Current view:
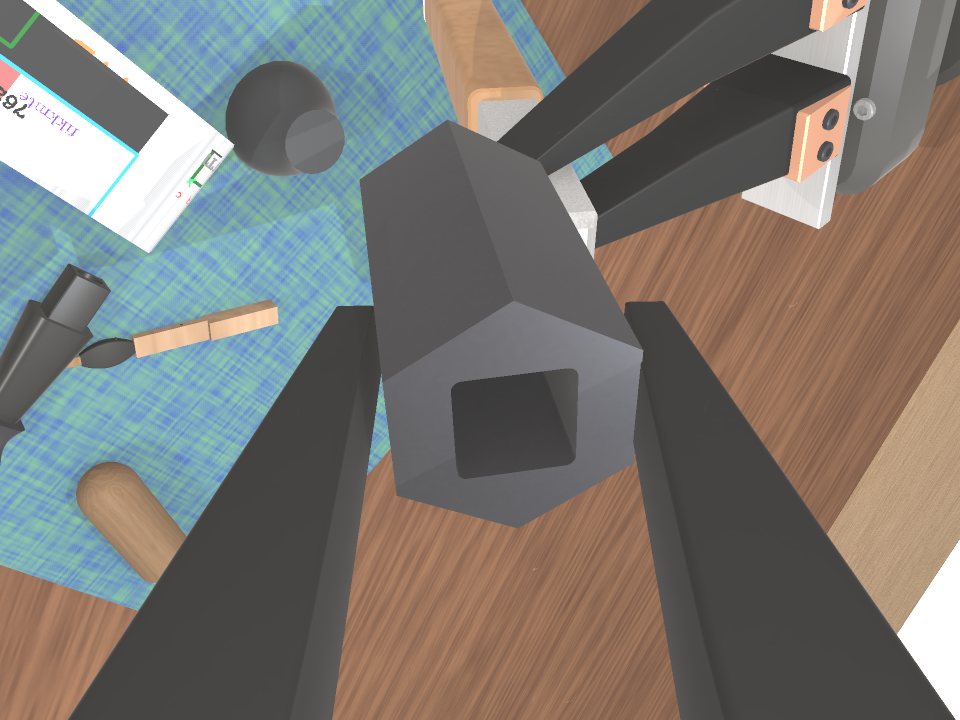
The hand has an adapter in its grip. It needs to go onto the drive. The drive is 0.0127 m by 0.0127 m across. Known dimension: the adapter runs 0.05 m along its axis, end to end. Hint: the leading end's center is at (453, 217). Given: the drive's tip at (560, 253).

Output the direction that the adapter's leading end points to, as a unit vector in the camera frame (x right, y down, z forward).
[-0.16, -0.57, 0.81]

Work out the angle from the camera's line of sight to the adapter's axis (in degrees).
27 deg

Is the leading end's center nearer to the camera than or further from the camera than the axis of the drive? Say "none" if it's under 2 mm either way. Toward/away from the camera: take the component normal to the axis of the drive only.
nearer

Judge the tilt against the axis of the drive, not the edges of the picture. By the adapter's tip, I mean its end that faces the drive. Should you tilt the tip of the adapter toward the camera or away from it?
toward

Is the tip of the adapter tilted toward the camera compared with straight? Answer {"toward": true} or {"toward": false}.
{"toward": false}

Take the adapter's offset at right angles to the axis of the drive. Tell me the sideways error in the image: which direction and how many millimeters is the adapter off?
Left, 14.0 mm

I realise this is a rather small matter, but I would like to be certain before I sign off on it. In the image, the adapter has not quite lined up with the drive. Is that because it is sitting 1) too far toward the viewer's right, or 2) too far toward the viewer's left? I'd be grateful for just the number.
2

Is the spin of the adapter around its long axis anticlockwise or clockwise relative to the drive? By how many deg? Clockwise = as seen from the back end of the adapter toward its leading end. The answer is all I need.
anticlockwise, 2 deg

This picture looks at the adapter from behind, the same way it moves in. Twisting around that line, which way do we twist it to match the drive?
Clockwise.

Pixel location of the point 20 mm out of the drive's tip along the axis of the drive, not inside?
(589, 321)

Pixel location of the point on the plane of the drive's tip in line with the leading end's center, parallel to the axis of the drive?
(448, 199)

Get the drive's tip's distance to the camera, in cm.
14.8 cm

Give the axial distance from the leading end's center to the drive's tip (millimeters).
6.1 mm
